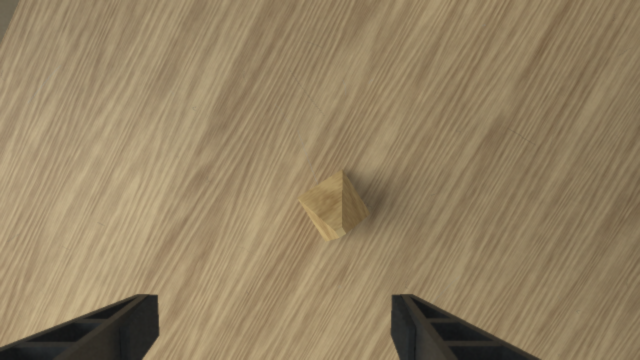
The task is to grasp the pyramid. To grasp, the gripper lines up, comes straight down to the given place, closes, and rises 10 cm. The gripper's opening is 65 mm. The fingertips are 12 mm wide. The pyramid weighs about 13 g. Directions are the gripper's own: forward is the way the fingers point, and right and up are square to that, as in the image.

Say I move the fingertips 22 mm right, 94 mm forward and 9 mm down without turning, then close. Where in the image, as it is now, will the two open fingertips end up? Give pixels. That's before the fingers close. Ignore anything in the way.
[270, 249] and [402, 250]

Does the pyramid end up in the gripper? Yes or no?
No
